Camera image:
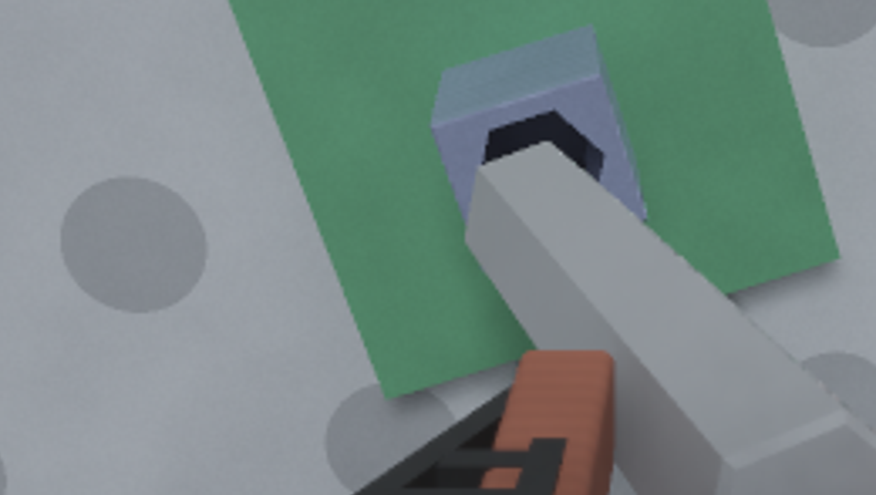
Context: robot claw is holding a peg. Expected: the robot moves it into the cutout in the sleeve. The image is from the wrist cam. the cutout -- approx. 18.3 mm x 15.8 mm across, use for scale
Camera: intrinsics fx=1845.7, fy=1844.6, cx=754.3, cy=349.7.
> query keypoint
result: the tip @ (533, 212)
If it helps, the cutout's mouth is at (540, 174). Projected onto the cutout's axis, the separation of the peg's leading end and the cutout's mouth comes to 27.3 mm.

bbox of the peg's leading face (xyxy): [471, 149, 594, 273]
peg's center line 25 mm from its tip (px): (576, 260)
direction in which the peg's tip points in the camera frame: [-0.30, -0.28, 0.91]
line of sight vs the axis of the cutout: 15 deg
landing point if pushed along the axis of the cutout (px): (533, 157)
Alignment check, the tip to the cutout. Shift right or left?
right
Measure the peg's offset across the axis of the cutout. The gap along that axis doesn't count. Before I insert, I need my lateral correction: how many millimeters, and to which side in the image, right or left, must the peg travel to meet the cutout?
0.9 mm, right
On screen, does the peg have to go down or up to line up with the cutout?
Down
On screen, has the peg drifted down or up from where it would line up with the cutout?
Up
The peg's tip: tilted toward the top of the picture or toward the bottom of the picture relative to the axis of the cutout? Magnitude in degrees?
3 deg down
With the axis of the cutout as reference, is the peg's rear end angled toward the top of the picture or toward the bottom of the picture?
up
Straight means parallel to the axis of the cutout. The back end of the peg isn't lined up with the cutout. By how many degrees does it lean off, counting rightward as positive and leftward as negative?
+11°
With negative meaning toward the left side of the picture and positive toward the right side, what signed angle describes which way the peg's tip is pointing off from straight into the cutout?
-11°
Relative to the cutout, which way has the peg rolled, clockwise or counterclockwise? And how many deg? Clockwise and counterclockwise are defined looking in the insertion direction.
1 deg counterclockwise
